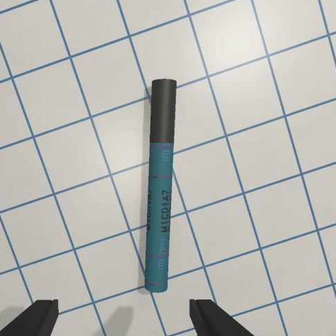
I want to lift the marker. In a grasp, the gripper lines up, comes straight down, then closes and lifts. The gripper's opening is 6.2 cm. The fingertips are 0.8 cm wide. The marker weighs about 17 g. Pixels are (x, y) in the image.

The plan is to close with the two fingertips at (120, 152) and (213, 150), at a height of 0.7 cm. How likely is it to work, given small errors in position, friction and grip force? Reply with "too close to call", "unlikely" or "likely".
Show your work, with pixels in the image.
Way in: clear.
The fingers overlap it by 0.9 cm from their tips.
Width at the pads: 1.6 cm
Once gripped, the pads press on it about 5° from head-on.
Weight: about 17 g
Center of mass: (159, 187), 2.4 cm horizontally from the middle of where it's gripped
The pads can hold that.
Answer: likely
